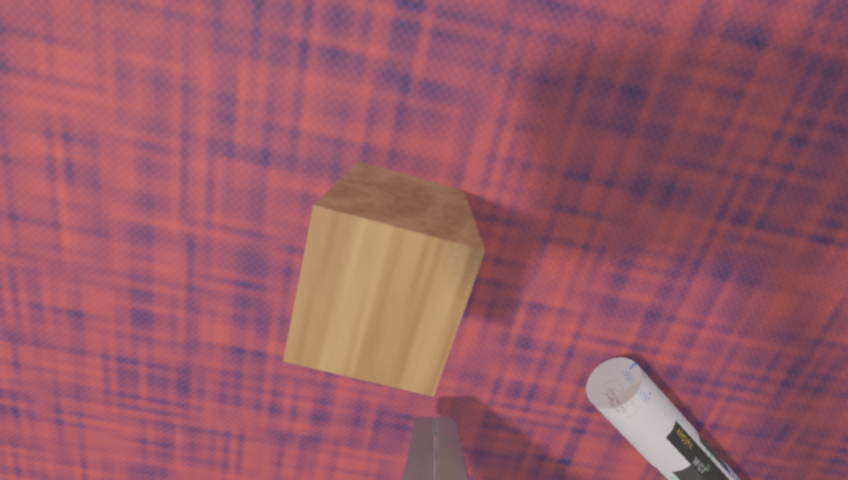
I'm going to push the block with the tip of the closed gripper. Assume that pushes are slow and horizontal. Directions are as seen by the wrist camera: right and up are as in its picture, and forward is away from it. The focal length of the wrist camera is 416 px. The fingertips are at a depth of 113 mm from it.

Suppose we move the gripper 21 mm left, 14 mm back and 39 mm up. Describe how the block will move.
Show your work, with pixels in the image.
The push goes from (435, 420) to (347, 280).
In the image, it goes mostly up.
The center of mass is at (389, 260). Projected to the push's height, it's at (393, 245).
The push's line passes left of the center of mass.
Pushing up, left of the center of mass, turns it clockwise.
Answer: It slides, and turns clockwise by about 15° (seen from above).

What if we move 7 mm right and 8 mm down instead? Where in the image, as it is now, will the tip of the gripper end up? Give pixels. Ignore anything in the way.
(460, 451)
